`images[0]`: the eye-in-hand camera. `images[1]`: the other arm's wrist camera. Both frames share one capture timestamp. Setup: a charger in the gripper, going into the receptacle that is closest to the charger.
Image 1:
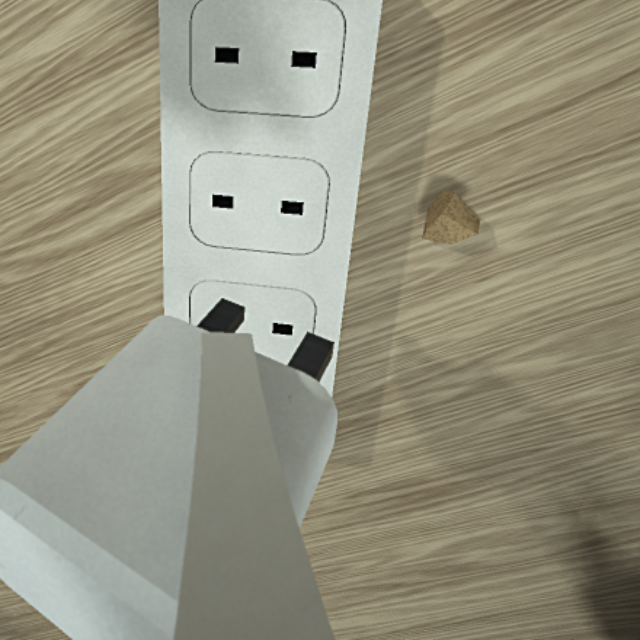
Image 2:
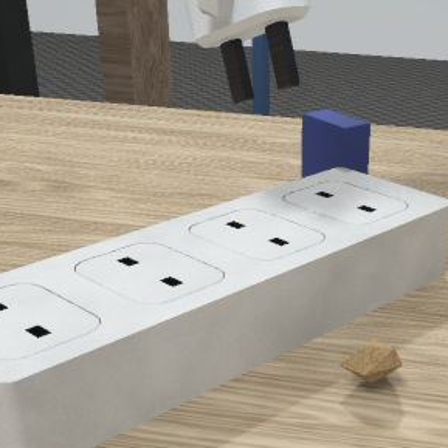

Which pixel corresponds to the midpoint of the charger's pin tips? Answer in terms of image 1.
(275, 324)

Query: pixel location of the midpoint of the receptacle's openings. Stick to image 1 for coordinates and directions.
(257, 204)

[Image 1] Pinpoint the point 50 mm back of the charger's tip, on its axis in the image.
(148, 505)

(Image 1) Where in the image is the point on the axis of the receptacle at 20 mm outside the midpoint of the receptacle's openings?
(252, 240)

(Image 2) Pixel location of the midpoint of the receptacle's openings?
(256, 233)

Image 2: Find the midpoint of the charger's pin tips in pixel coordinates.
(266, 95)

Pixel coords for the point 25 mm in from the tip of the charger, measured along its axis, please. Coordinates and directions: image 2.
(248, 11)

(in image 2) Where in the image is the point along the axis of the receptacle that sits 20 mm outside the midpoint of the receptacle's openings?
(256, 177)

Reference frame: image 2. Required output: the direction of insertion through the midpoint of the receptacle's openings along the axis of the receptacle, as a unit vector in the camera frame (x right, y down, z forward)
[-0.03, 0.84, 0.55]

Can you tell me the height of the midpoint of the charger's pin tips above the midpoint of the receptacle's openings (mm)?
49.5 mm

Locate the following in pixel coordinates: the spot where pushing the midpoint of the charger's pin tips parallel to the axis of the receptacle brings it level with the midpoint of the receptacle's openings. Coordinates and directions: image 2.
(267, 241)

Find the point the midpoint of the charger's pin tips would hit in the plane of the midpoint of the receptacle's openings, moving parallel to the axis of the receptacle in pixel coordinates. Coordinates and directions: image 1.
(282, 215)

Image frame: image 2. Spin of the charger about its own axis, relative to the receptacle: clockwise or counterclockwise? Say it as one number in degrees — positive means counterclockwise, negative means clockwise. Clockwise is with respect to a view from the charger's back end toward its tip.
-0.8

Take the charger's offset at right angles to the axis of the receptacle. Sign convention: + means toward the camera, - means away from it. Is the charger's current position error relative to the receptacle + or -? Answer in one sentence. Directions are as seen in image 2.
The error is +.

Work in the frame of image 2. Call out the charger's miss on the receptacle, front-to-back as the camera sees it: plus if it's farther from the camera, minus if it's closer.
-7.8 mm

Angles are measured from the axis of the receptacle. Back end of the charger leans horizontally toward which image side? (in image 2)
Left

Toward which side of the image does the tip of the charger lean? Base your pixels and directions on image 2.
Right

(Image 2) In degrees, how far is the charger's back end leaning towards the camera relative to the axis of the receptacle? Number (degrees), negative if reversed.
-17.6

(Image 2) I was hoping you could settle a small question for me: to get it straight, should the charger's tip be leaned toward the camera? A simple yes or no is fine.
No

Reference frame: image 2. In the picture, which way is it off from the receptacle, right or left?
right

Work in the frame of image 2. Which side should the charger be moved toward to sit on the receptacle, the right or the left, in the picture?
left

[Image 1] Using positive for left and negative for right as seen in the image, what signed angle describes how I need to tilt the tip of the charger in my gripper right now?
21.4°

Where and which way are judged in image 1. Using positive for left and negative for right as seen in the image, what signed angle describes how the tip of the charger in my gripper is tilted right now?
-21.4°
